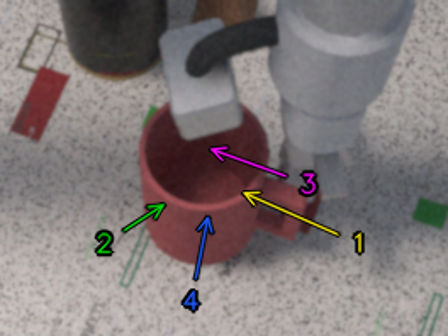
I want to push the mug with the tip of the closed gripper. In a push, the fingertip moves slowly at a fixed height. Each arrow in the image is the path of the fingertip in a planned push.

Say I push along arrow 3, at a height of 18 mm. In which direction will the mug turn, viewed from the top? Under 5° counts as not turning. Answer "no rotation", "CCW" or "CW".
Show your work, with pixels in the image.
The push goes from [285, 176] to [212, 149].
In the image, it goes mostly left.
The center of mass is at [210, 192]. Projected to the push's height, it's at [210, 203].
The push's line passes above the center of mass.
Pushing left, above the center of mass, turns it counterclockwise.
Answer: CCW
